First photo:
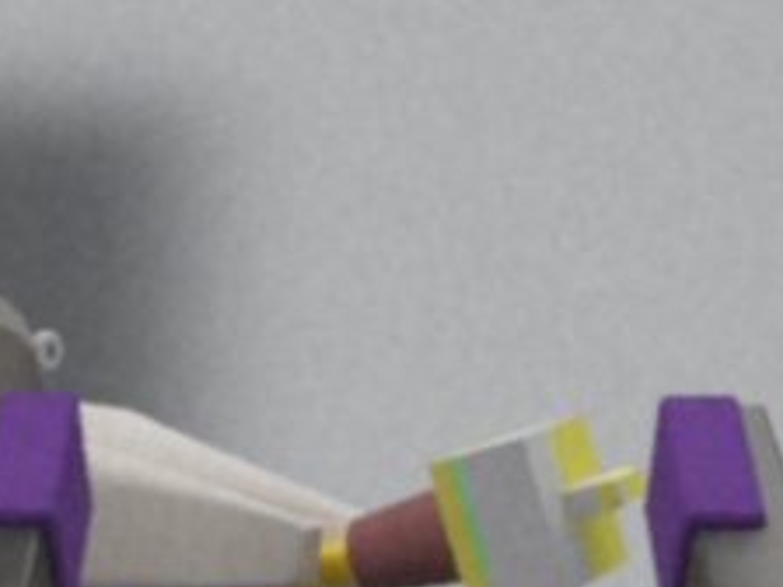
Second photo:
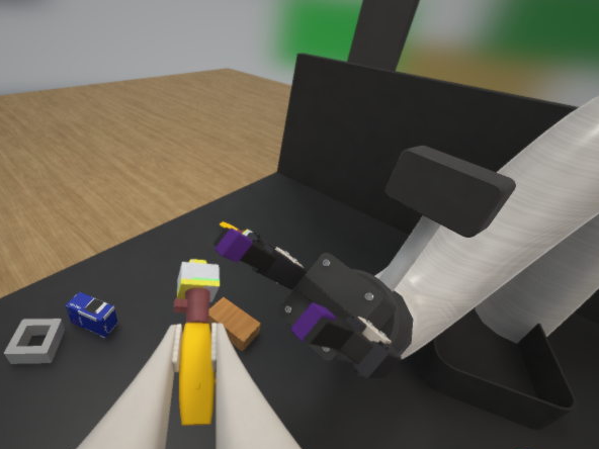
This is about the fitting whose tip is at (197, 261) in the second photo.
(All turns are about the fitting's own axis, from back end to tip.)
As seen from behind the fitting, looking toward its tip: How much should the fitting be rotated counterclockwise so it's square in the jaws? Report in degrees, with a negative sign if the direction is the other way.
14.2
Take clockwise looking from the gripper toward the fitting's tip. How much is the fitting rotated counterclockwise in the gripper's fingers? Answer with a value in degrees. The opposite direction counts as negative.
-14.2
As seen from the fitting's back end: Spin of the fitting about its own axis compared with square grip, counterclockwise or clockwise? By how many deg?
clockwise, 14.2°
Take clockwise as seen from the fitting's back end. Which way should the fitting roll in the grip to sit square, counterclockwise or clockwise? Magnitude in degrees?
counterclockwise, 14.2°
